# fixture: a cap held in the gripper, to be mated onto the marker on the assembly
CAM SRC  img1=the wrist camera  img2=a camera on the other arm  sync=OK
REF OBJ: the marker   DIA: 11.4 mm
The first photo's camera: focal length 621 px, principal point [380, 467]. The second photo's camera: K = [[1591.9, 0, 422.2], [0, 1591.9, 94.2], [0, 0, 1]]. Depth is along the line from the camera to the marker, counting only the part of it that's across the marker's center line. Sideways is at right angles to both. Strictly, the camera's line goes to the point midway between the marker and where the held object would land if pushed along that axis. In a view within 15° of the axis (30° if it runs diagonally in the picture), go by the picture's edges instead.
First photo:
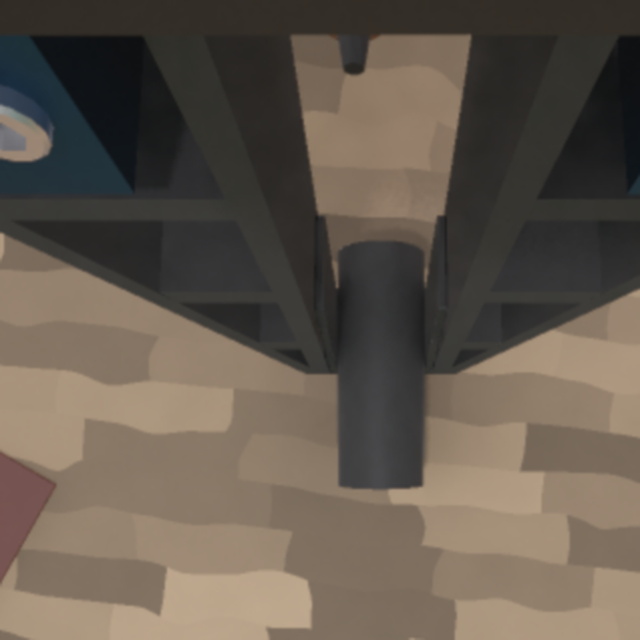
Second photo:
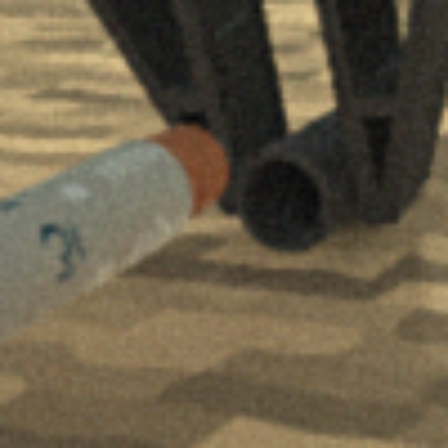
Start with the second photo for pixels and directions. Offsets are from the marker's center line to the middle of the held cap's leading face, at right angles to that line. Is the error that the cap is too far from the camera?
Yes

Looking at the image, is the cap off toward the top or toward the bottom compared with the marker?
It's off toward the bottom of the image.
